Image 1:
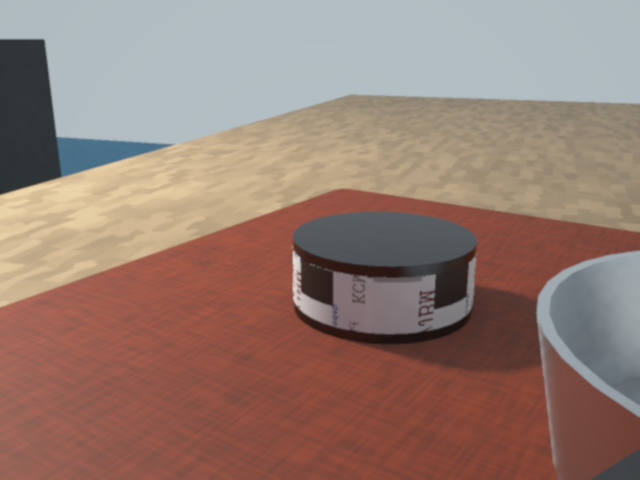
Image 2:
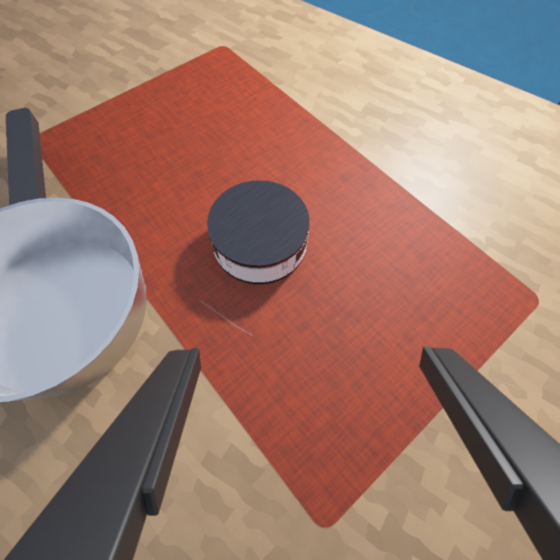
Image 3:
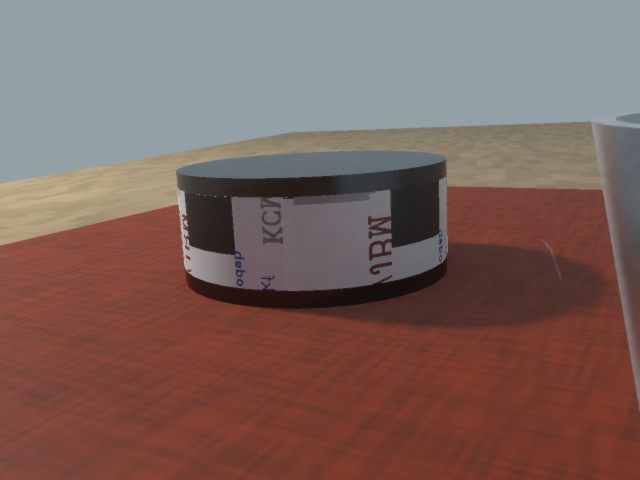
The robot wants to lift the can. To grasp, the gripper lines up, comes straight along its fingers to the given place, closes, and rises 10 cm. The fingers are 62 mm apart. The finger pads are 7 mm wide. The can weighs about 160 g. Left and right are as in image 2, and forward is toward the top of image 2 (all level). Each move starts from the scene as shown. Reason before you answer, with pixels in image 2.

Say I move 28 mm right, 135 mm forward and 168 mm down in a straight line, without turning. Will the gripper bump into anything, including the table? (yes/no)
Path of the gripper's tip: [310, 356] to [320, 249]
Height above the table: 184 mm to 16 mm
After 190 mm, a finger hits the can at [280, 258].
Answer: yes

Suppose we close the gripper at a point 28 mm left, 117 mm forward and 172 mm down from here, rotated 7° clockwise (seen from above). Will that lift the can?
Open fingertips: [219, 266] and [292, 274]
Their height above the table: 12 mm
Way in: clear.
The fingers overlap it by 12 mm from their tips.
They meet a corner or a slope.
That's too steep for friction to hold.
Answer: No.
